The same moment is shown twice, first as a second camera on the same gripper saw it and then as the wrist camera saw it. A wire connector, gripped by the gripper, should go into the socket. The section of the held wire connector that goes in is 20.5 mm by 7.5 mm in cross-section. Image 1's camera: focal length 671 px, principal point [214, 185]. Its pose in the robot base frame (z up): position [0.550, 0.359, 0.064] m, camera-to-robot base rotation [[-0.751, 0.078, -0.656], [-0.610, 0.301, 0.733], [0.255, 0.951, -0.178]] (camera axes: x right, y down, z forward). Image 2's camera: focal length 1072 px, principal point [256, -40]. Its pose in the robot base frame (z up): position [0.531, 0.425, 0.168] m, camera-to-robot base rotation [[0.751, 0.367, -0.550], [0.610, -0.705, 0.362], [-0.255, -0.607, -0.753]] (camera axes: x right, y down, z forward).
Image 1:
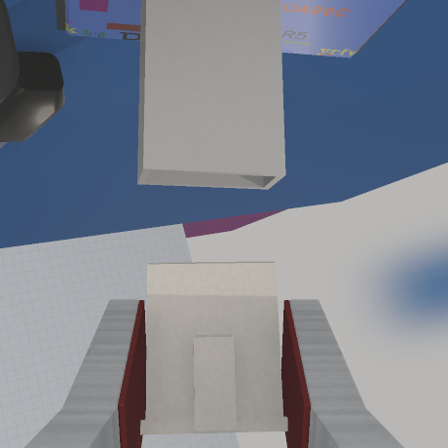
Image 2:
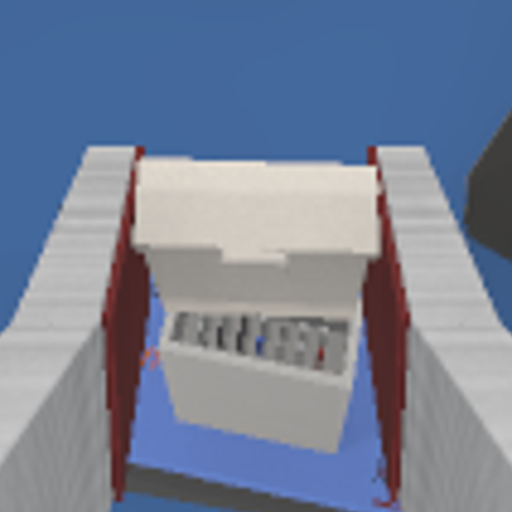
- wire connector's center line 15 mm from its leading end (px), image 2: [258, 240]
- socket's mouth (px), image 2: [262, 324]
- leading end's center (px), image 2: [261, 281]

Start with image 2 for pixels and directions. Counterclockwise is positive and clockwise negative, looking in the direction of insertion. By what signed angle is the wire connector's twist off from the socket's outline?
+9°

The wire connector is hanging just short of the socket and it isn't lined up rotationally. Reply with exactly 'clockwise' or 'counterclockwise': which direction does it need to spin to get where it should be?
clockwise

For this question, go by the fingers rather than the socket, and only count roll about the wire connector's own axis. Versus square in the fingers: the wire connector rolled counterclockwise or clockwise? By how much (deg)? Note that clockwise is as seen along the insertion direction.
2° clockwise
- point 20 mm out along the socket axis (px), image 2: [261, 264]
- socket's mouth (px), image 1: [209, 179]
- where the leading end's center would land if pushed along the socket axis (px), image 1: [210, 179]
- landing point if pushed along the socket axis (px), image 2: [261, 323]

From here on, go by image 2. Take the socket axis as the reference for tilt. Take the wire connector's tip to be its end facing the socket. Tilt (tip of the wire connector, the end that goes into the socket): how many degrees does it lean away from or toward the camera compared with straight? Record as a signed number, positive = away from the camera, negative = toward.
5°

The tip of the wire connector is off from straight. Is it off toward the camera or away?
away
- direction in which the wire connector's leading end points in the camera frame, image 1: [-0.02, -0.95, 0.31]
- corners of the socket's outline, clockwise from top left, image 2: [185, 275], [353, 308], [343, 376], [169, 340]
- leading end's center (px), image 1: [210, 266]
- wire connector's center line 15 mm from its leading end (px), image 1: [212, 360]

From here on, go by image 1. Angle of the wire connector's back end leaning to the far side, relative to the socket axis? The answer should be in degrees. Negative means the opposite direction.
-5
